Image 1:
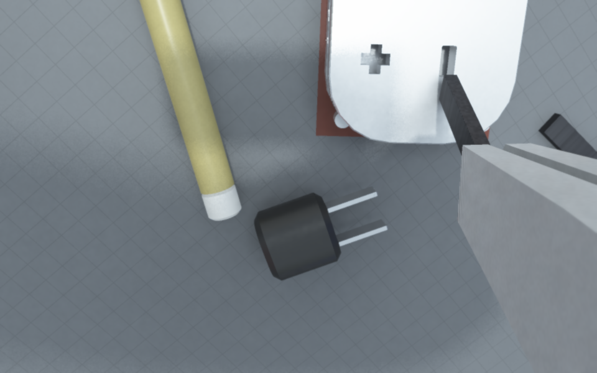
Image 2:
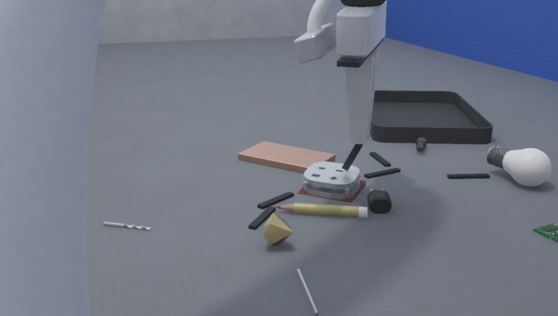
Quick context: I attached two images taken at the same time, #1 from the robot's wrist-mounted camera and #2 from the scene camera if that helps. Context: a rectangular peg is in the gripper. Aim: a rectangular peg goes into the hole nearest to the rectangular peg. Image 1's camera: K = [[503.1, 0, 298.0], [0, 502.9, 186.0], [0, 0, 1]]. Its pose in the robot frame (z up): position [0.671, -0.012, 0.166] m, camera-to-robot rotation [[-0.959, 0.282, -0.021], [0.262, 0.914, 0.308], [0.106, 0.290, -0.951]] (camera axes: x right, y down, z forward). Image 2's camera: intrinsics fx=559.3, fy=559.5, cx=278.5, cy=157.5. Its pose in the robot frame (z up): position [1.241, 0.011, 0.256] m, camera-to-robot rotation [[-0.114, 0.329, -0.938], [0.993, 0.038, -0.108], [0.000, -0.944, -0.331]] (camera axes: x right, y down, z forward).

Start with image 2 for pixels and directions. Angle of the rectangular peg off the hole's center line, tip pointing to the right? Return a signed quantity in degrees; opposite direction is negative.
-26
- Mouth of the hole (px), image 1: (447, 61)
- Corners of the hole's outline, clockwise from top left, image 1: (441, 45), (457, 45), (453, 77), (438, 76)
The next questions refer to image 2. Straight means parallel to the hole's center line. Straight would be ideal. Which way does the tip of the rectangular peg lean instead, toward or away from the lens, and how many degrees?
Away from the lens, 7°
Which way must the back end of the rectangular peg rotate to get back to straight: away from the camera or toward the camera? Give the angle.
Away from the camera, 7°
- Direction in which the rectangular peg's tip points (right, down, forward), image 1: [-0.02, -0.69, 0.73]
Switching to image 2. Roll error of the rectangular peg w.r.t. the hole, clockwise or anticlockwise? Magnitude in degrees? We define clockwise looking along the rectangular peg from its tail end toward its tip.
3° anticlockwise
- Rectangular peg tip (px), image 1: (447, 87)
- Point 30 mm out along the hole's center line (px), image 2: (339, 147)
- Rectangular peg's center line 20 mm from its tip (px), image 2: (352, 155)
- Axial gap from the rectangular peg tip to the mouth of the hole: 3.6 mm
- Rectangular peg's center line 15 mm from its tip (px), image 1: (461, 118)
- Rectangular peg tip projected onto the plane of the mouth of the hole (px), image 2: (344, 171)
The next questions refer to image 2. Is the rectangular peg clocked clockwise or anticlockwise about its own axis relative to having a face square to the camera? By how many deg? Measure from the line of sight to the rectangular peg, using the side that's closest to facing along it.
Unclear from this view: probably between 46° clockwise and 20° anticlockwise. A closer look or another angle would help.
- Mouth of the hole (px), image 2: (339, 170)
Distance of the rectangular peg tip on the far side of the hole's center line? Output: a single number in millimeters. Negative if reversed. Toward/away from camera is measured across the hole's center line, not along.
-2.3
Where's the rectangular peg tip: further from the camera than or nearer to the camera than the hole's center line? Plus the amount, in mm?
2.3 mm nearer
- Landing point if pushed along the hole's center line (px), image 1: (444, 86)
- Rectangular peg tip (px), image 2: (344, 168)
